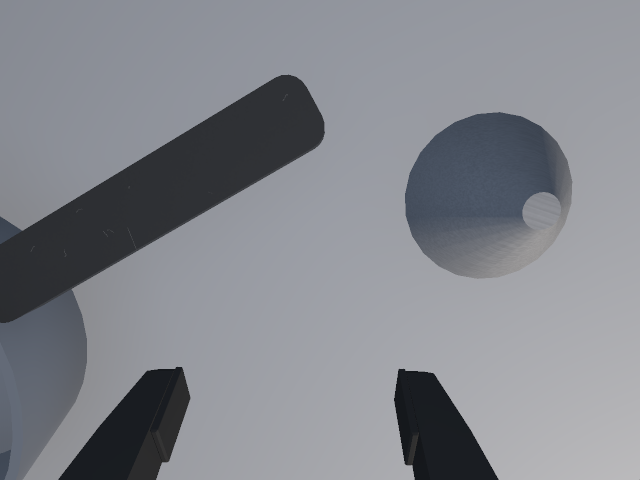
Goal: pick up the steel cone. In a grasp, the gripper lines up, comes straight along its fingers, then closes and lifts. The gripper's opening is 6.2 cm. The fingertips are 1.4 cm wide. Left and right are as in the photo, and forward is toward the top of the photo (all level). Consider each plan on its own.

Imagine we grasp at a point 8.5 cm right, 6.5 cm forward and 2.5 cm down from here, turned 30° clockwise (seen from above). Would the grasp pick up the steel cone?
No.

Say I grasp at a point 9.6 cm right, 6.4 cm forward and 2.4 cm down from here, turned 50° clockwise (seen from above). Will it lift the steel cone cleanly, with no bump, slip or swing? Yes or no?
No

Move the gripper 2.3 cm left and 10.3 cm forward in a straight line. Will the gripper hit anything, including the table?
No.

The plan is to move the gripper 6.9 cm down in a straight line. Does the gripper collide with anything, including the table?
Yes
